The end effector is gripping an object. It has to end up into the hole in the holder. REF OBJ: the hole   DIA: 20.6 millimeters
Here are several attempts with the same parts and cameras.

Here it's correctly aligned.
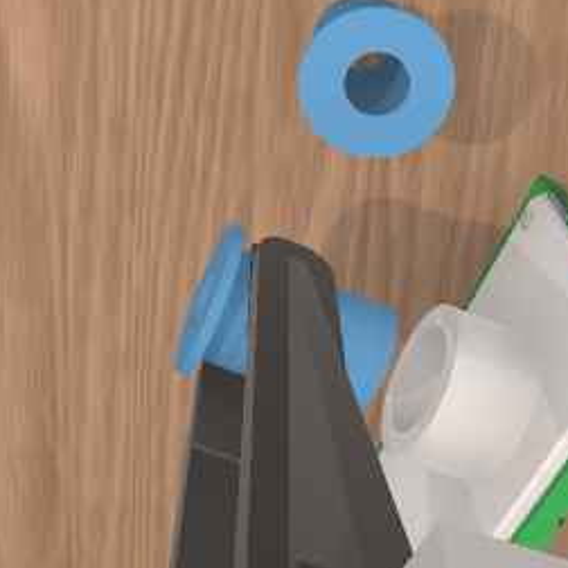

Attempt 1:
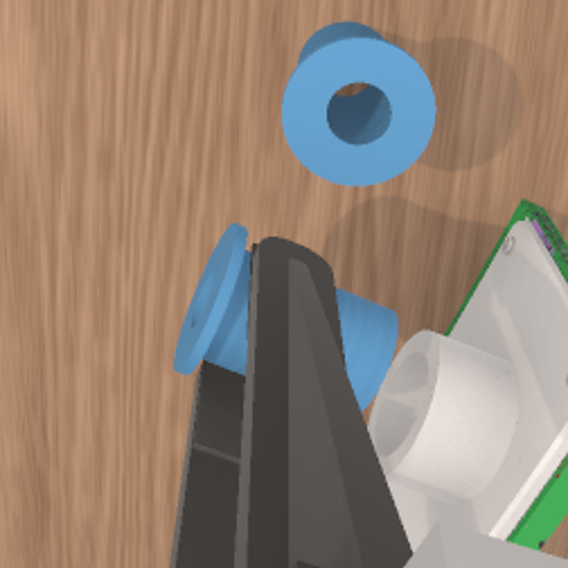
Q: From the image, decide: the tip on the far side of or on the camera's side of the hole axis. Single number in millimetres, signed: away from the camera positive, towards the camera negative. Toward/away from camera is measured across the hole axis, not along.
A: -2.8
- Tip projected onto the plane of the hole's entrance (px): [415, 379]

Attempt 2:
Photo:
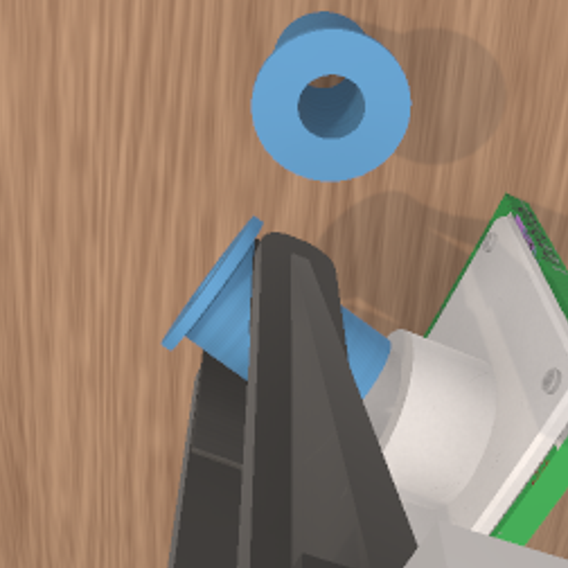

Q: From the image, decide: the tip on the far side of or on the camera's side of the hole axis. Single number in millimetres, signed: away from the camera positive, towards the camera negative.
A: -1.3
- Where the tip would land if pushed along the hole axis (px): [380, 395]

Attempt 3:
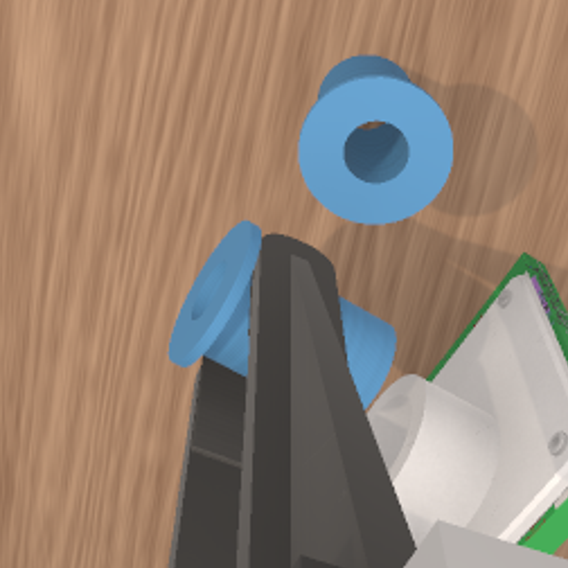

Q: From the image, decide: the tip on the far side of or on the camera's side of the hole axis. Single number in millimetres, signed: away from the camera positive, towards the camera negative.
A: -0.9
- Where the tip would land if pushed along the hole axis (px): [406, 397]
